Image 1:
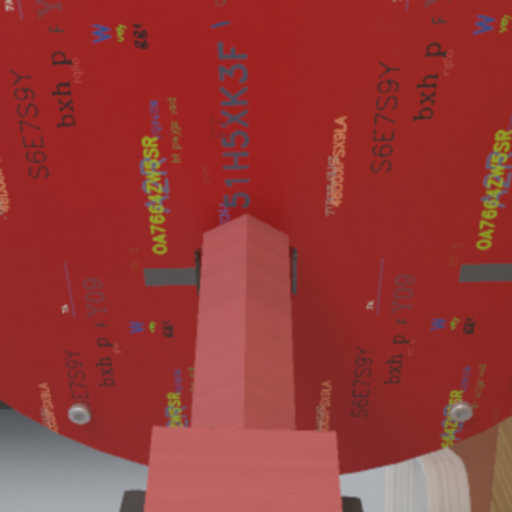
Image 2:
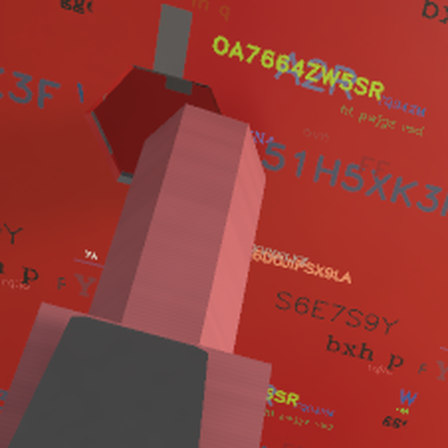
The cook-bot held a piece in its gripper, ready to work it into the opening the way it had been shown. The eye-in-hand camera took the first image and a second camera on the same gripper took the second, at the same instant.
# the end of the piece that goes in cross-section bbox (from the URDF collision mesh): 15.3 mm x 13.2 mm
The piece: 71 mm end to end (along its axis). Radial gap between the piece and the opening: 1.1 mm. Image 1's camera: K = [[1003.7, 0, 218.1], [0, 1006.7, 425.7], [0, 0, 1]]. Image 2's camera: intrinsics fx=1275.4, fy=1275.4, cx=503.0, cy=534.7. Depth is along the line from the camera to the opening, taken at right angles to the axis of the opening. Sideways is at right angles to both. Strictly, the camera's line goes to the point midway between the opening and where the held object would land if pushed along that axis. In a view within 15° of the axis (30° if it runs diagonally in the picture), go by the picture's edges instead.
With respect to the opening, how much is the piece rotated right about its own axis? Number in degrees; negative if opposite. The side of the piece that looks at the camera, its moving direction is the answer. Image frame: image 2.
3
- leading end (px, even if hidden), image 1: (245, 252)
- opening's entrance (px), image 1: (246, 273)
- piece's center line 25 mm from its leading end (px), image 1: (243, 357)
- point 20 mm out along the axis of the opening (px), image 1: (245, 354)
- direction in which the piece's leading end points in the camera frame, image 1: [0.03, -0.71, 0.70]
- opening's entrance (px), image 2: (162, 135)
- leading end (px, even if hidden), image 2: (207, 157)
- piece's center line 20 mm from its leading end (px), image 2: (184, 246)
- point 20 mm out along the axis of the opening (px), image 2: (134, 222)
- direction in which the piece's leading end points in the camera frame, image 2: [-0.03, -0.72, 0.69]
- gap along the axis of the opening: 2.4 mm
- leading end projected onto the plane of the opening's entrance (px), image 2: (209, 147)
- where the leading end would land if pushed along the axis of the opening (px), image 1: (245, 243)
